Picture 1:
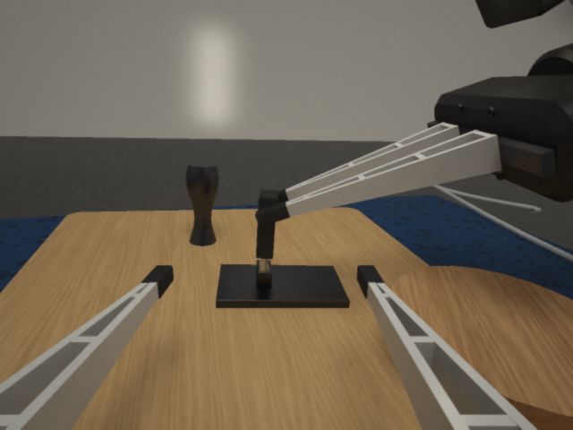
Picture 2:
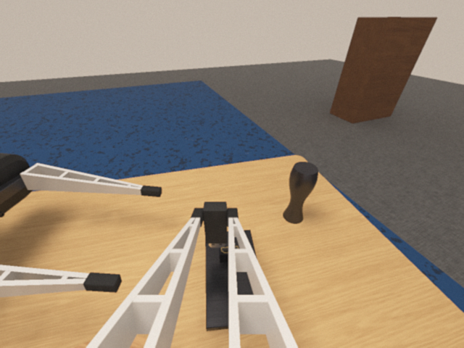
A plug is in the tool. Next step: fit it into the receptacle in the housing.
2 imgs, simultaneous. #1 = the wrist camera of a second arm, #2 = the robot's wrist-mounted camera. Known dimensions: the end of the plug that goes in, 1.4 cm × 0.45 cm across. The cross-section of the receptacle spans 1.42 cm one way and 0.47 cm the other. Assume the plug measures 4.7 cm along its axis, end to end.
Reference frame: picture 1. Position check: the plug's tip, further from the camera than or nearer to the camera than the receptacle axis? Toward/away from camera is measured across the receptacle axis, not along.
Nearer

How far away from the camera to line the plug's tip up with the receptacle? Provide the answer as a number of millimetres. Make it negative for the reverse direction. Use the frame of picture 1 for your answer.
11
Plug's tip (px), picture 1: (264, 265)
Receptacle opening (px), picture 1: (264, 266)
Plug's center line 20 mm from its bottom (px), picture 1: (265, 236)
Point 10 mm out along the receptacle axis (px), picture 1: (265, 252)
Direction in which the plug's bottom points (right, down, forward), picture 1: [-0.07, 0.94, 0.34]
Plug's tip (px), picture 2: (217, 245)
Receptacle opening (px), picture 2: (229, 249)
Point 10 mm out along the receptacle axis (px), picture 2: (230, 242)
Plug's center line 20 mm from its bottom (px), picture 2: (216, 230)
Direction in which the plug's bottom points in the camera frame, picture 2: [0.00, 0.80, 0.60]
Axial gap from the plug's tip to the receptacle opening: 7 mm
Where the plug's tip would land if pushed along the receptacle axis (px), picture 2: (217, 249)
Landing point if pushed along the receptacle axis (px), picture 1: (263, 274)
